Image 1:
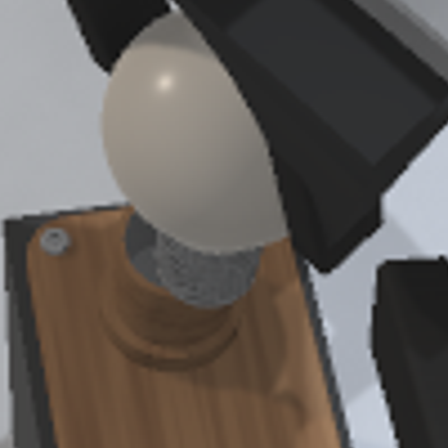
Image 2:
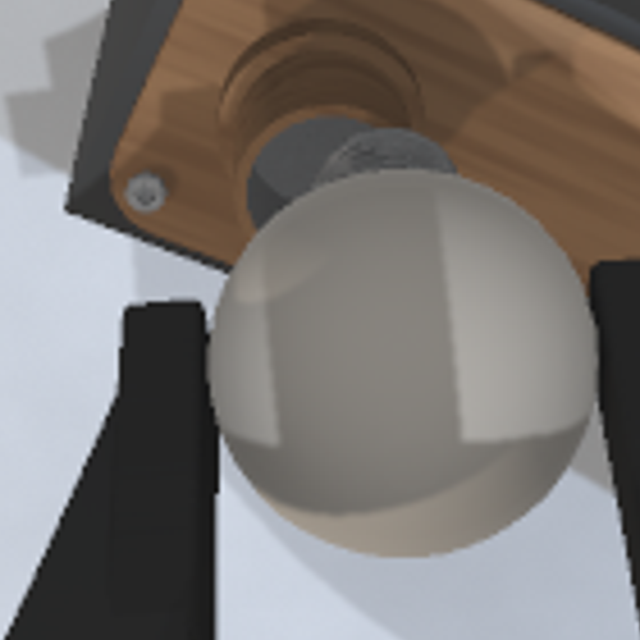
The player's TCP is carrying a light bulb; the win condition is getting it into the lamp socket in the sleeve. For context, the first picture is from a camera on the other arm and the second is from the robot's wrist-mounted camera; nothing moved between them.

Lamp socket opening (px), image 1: [180, 240]
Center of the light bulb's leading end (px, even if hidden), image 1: [206, 264]
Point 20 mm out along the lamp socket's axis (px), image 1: [191, 175]
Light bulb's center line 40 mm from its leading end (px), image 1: [228, 116]
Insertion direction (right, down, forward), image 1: [-0.01, 0.36, 0.93]
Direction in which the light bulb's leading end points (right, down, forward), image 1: [0.01, 0.40, 0.91]
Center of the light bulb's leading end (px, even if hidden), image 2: [387, 195]
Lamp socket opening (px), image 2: [329, 193]
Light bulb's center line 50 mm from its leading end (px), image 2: [409, 433]
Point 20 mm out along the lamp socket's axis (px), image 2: [339, 275]
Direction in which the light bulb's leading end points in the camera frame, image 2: [-0.05, -0.54, 0.84]
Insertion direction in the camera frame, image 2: [-0.09, -0.55, 0.83]
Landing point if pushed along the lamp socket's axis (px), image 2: [386, 190]
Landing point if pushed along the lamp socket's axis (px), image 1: [205, 268]
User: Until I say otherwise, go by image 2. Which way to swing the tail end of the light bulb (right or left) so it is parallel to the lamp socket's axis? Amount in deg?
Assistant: Right, 2 degrees
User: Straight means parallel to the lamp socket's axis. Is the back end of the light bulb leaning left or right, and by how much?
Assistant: Left, 2°
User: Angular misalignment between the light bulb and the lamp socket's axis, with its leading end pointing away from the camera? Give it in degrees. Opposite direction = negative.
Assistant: 1
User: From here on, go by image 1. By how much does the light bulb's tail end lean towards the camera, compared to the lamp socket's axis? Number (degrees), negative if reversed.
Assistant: -2
